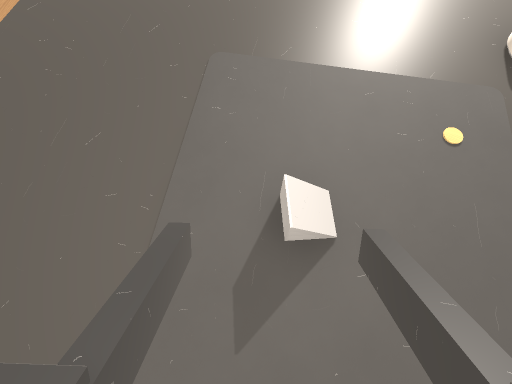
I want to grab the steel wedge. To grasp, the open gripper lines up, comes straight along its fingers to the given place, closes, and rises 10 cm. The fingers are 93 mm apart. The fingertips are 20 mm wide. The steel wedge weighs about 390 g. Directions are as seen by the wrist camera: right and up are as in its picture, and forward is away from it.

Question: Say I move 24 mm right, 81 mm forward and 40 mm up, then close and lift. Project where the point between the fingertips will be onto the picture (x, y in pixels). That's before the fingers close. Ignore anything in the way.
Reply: [296, 177]

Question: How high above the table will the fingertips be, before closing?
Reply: 37 mm

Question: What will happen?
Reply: It swings in the fingers, since they grip too far from its center of mass.

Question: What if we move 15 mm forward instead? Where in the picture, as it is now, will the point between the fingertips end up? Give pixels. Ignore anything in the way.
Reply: [273, 237]

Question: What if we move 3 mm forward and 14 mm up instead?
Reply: [274, 216]

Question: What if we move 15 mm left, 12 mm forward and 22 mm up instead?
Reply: [248, 201]

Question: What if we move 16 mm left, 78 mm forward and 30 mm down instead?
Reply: [250, 261]

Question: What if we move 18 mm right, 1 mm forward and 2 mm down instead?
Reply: [308, 244]

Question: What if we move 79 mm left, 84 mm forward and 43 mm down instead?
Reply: [175, 275]

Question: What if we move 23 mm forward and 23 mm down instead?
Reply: [272, 272]
